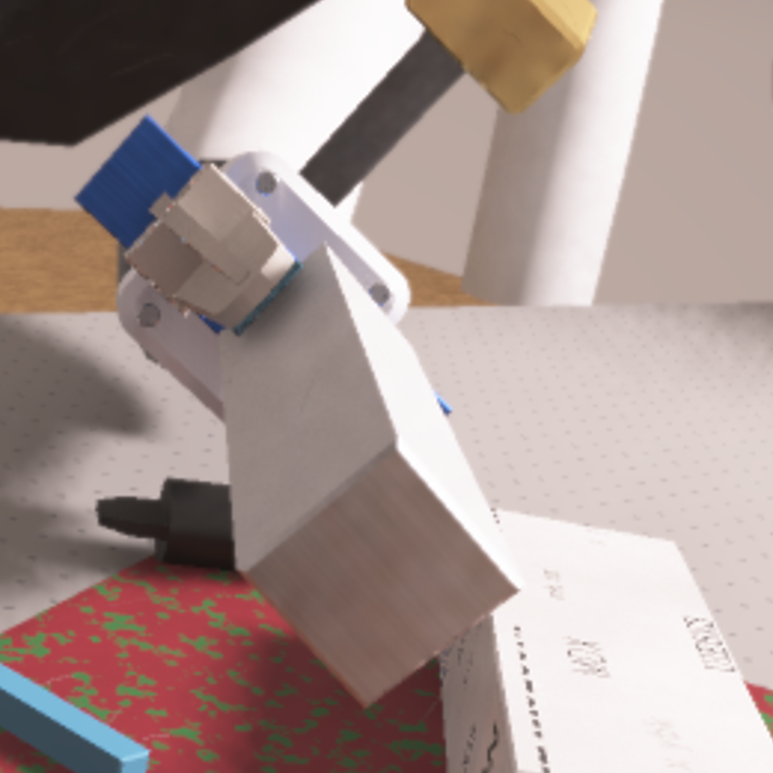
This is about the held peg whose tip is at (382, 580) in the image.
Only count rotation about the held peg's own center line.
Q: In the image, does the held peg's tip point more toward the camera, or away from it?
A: toward
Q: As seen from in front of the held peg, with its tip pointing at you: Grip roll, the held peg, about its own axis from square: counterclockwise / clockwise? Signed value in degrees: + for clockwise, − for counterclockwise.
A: 6
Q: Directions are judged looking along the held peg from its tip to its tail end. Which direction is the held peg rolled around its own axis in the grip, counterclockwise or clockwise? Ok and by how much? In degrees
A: 6° clockwise
